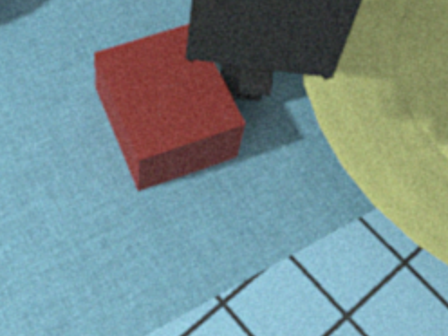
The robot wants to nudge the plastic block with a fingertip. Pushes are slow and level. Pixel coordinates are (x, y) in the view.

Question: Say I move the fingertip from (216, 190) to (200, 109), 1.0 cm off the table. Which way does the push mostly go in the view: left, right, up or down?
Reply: up

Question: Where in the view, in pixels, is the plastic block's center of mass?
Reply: (166, 105)

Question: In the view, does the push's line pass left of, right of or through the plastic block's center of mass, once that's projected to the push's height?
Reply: Right of it

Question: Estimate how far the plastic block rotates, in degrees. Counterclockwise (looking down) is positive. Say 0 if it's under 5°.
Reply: 27
